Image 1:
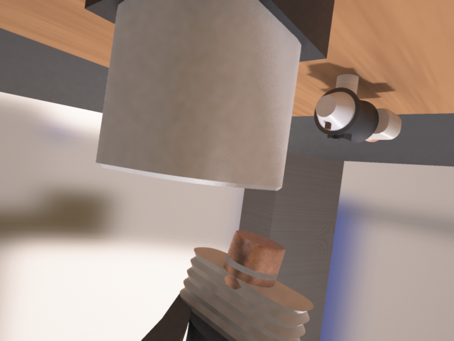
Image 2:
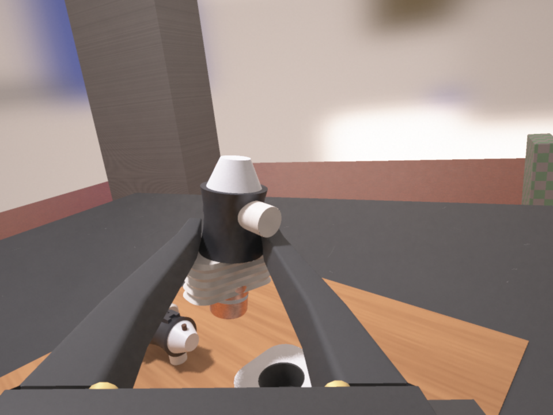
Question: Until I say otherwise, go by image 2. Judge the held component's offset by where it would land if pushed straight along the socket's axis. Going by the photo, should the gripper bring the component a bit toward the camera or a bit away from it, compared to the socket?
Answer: A bit toward the camera, 27.0 mm.
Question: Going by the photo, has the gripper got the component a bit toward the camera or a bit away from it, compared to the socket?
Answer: A bit away from the camera, 27.0 mm.
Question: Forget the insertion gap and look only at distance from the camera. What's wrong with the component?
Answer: Too far from the camera.
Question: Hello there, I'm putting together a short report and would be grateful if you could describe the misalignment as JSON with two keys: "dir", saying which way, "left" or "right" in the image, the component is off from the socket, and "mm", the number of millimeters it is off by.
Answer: {"dir": "left", "mm": 16.5}
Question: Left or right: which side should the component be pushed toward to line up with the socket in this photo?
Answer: right
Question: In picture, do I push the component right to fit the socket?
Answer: Yes
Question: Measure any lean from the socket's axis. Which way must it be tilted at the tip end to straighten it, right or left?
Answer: right
